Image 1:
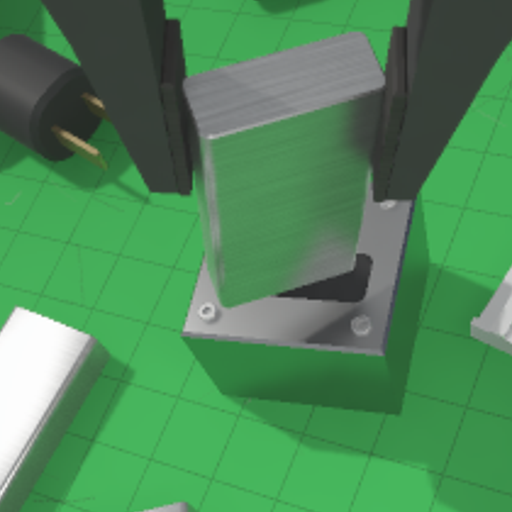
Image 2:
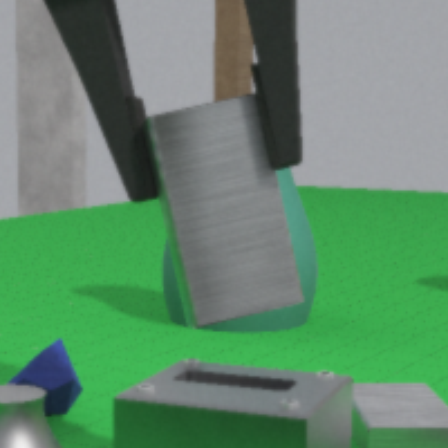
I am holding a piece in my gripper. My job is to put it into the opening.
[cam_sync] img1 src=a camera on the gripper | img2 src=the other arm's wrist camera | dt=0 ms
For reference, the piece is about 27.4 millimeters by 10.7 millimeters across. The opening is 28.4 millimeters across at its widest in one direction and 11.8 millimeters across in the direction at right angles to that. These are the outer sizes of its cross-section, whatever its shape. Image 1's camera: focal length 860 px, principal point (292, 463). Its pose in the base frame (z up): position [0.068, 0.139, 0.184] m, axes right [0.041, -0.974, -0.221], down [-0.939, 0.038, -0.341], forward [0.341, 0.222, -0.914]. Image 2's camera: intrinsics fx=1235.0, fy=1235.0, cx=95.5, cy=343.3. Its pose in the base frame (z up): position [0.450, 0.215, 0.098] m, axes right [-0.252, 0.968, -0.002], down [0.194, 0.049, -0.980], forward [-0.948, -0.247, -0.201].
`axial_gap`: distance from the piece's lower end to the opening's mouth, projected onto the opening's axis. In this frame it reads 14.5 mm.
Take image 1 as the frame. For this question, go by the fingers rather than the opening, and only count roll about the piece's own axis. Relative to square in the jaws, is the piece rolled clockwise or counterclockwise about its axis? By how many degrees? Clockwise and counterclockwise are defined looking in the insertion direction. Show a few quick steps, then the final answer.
Across its tip, its midline runs from (213, 287) to (347, 246)
Square in the fingers, that would run from (210, 264) to (351, 268)
So it's rolled about 21° counterclockwise
Final answer: counterclockwise, 21°

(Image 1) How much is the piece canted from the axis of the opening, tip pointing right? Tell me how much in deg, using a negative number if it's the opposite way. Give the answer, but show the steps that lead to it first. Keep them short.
Tip at (281, 266)
50 mm back along its center line: (284, 83)
If it were straight, that would be at (197, 70)
The difference has a component of 75.2 px right
At about 7.26 px/mm, that's 75.2 / 7.26 = 10.4 mm
Its top leans asin(10.4 / 50) = 12° that way, so its tip points left
Final answer: -12

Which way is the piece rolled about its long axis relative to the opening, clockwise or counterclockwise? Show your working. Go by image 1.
Across its tip, its midline runs from (213, 287) to (347, 246)
Matched to the opening, that would run from (212, 252) to (350, 281)
So it's rolled about 32° counterclockwise
Final answer: counterclockwise

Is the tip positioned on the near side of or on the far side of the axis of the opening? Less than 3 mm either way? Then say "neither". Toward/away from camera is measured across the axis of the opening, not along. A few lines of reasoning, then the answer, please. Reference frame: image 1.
Image 1: tip at (281, 266), opening at (303, 274)
Image 2: tip at (245, 314), opening at (235, 380)
Let g be the gap along the axis, d the offset away from image 1's camera, and s the offset to the right in image 1
s ≈ -3.6 mm
In image 1 it looks 2.9 mm out along the axis: 0.57 g + 0.82 d + 0.01 s = 2.9
In image 2 it looks 15.8 mm out along the axis: 0.97 g - 0.22 d - 0.05 s = 15.8
Solving: g = 14.6 mm, d = -6.6 mm
Final answer: near side

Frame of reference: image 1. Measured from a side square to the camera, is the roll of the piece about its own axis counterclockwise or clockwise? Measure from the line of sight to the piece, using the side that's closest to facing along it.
counterclockwise

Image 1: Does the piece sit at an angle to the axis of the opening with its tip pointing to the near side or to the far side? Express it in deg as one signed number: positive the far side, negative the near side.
+8

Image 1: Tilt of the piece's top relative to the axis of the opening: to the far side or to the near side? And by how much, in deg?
near side, 8°
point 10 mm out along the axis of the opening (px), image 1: (293, 247)
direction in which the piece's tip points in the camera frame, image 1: [-0.02, 0.28, 0.96]
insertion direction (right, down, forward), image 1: [0.22, 0.34, 0.91]
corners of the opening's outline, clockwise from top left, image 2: (169, 379), (187, 369), (300, 380), (286, 391)
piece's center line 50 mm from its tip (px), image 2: (199, 107)
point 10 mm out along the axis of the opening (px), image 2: (235, 338)
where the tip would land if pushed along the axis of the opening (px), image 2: (243, 373)
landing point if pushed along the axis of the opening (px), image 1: (297, 305)
